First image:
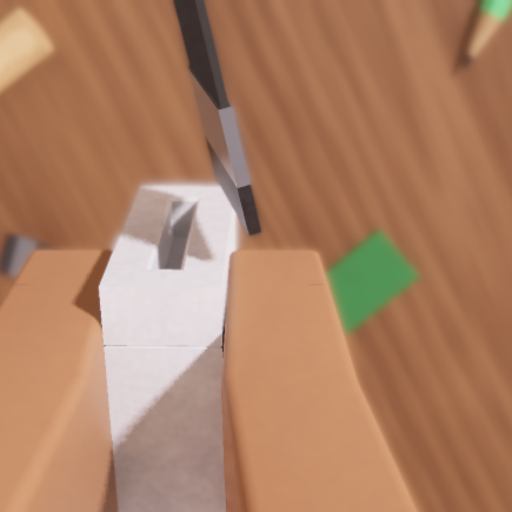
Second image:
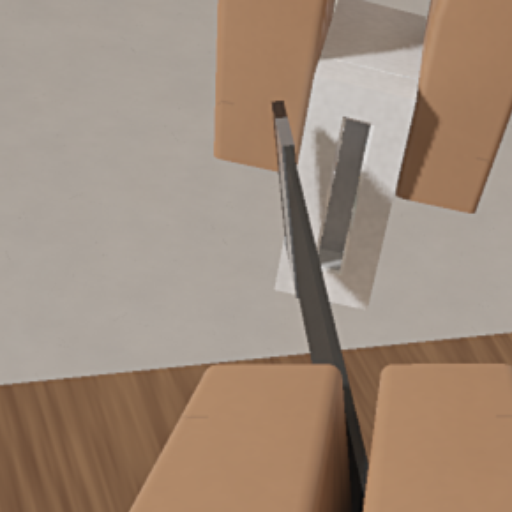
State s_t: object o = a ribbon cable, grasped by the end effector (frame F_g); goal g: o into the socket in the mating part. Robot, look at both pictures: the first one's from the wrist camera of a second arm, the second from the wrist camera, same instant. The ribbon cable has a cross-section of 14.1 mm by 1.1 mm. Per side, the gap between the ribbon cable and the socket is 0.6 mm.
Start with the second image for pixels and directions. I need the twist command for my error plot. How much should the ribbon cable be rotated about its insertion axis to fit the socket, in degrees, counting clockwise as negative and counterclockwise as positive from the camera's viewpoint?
-14°

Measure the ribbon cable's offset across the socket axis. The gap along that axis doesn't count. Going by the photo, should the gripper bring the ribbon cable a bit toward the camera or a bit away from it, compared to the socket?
A bit away from the camera, 2.3 mm.

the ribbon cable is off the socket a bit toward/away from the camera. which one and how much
toward, 2.3 mm

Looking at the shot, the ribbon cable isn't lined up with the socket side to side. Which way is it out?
Left

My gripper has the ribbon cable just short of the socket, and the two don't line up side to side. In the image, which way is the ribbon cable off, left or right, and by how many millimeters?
Left, 5.5 mm

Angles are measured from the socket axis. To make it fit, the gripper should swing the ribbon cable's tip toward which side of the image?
Right
